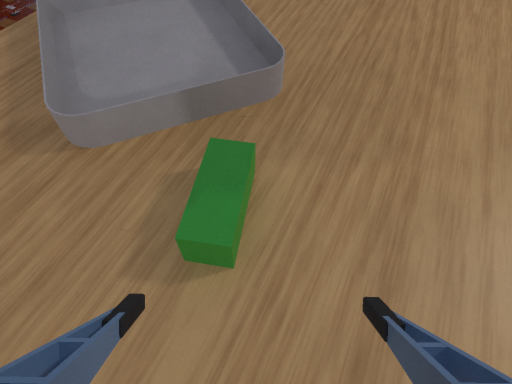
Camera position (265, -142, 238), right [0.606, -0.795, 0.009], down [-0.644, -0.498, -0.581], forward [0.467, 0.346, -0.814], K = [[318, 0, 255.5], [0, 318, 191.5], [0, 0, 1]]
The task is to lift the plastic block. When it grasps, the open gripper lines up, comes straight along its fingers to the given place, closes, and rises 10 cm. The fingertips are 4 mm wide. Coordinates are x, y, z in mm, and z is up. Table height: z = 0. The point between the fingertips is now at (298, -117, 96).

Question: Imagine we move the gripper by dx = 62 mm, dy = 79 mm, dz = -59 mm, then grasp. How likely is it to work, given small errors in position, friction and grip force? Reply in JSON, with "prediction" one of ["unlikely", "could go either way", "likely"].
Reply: {"prediction": "likely"}
